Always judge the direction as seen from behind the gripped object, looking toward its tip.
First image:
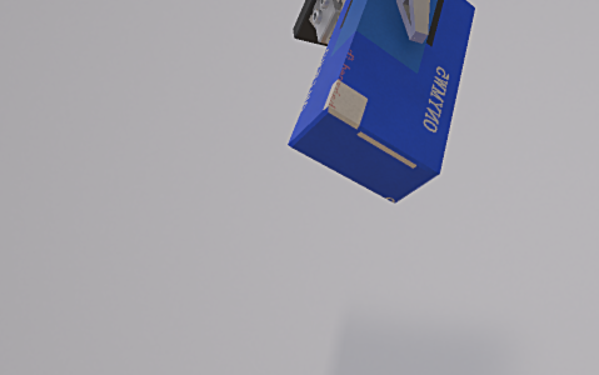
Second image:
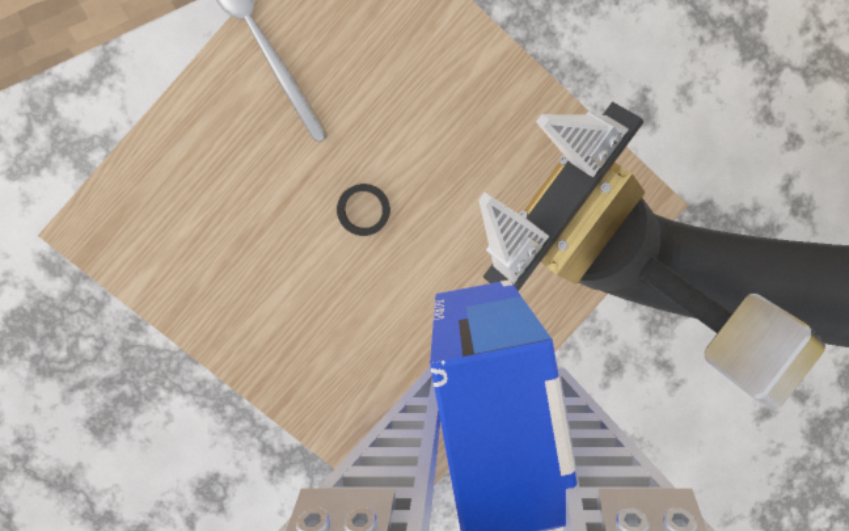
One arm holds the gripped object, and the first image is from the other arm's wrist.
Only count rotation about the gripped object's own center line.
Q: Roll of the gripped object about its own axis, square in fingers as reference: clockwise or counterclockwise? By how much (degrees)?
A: counterclockwise, 10 degrees

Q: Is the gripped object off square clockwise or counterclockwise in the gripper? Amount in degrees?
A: counterclockwise, 10 degrees

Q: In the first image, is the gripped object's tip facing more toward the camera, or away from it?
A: toward
